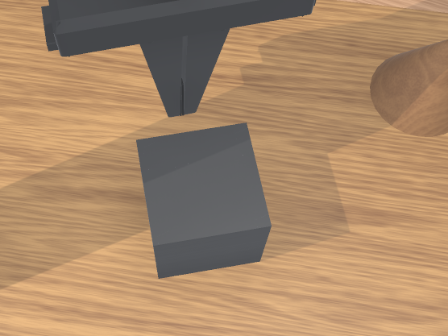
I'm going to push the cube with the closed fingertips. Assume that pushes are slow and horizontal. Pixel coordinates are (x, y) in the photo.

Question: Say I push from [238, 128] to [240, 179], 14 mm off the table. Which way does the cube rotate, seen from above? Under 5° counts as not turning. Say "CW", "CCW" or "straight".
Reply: CW
